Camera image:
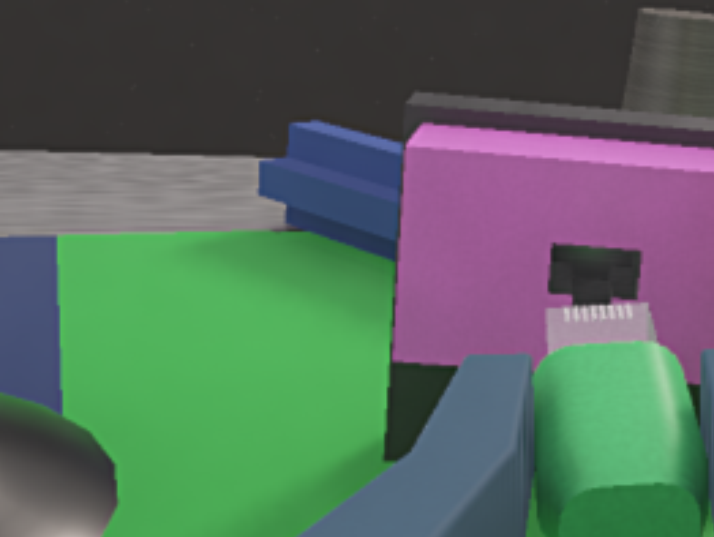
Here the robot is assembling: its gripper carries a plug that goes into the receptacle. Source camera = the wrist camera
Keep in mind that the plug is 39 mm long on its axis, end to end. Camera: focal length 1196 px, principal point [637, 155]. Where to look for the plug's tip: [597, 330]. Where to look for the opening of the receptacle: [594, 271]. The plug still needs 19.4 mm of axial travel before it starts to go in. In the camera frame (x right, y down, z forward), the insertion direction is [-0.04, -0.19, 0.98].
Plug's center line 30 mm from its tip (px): [620, 475]
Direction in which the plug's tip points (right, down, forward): [-0.10, -0.30, 0.95]
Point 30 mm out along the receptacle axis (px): [597, 354]
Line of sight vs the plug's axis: 26°
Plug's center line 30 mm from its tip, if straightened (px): [601, 443]
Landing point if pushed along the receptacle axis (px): [595, 280]
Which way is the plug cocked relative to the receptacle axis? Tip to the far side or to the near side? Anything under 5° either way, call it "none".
Near side
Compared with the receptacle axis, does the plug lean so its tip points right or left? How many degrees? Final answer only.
Left, 3°
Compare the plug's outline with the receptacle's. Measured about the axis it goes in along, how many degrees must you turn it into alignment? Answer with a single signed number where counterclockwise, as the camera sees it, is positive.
-7 degrees
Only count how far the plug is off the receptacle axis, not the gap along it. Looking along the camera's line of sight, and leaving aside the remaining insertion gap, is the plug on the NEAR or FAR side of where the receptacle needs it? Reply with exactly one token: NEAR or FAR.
FAR
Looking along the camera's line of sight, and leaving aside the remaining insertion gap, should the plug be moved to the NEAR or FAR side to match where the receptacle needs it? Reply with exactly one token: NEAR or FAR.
NEAR
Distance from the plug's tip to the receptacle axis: 1.2 mm
